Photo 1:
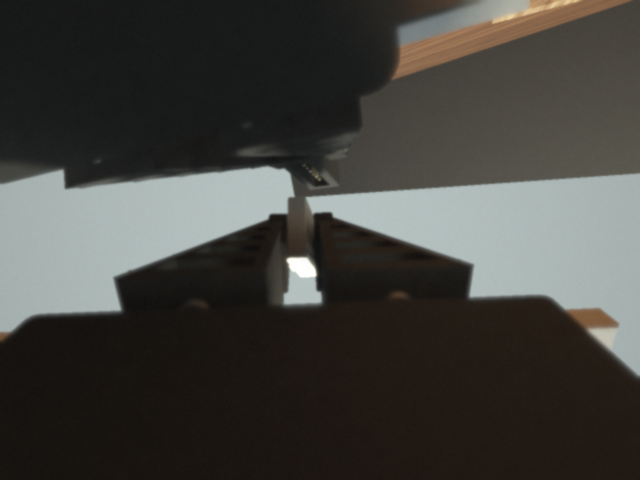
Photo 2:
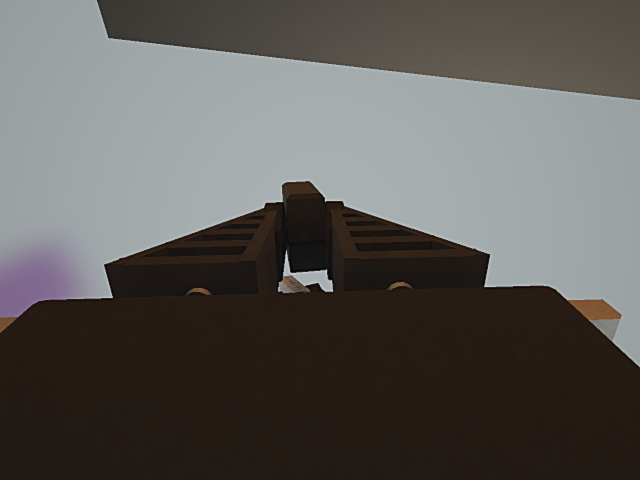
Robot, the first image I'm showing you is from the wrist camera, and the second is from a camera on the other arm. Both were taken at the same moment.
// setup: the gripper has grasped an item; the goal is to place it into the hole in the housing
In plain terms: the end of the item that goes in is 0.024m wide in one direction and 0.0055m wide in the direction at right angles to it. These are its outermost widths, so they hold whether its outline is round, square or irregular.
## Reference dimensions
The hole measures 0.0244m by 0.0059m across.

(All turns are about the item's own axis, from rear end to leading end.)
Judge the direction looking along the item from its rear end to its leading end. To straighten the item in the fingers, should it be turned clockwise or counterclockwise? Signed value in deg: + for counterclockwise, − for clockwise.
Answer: -8
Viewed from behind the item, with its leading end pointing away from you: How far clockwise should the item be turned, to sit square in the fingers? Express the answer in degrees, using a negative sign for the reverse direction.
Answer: 8
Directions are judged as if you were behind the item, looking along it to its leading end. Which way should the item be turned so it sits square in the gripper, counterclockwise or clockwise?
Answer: clockwise
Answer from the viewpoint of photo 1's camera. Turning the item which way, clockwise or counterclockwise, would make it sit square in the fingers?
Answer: clockwise
